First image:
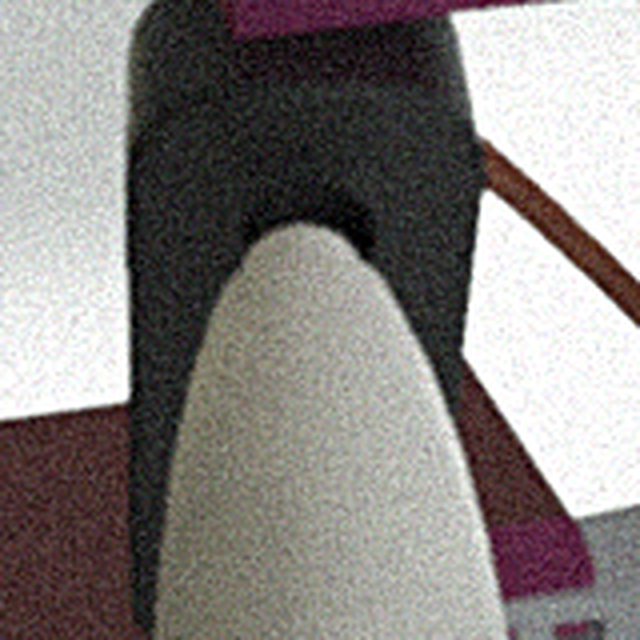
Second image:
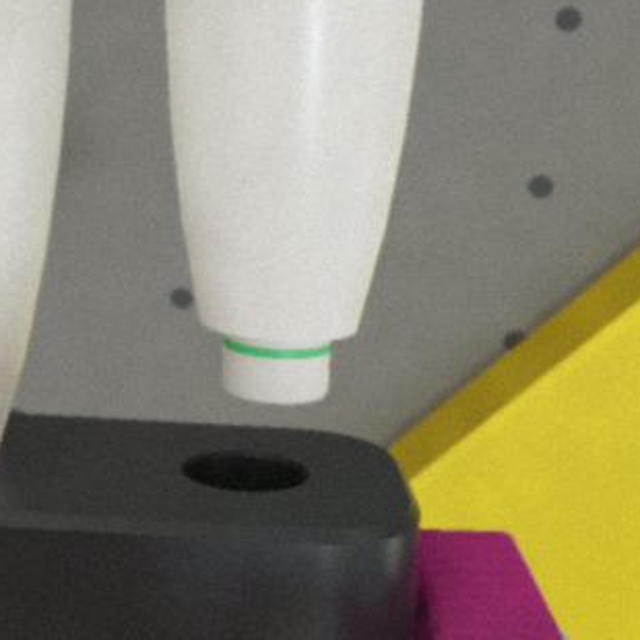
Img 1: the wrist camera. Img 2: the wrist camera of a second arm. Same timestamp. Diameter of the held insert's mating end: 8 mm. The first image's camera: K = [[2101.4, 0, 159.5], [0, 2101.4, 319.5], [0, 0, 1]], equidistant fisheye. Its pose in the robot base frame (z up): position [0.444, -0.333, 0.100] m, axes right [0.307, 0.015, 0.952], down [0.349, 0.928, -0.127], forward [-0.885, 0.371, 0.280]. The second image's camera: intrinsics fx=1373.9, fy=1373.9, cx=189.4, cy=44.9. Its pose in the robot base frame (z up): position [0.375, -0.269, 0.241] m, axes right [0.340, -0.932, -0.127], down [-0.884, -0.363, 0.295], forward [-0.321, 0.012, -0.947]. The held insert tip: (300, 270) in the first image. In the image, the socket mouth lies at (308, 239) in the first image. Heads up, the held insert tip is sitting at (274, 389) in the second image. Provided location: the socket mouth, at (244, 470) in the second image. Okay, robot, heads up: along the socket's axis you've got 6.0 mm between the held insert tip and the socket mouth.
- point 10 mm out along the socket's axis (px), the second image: (251, 338)
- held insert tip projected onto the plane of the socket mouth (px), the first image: (296, 216)
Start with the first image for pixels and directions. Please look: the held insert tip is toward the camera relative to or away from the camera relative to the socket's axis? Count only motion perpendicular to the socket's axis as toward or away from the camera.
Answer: toward
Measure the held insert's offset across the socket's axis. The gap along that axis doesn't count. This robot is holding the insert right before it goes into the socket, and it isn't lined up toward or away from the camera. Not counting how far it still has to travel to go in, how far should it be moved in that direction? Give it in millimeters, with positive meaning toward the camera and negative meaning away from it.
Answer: -2.1 mm
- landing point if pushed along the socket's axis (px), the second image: (271, 468)
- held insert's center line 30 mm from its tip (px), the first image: (326, 601)
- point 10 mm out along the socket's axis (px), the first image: (316, 331)
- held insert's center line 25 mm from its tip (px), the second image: (290, 61)
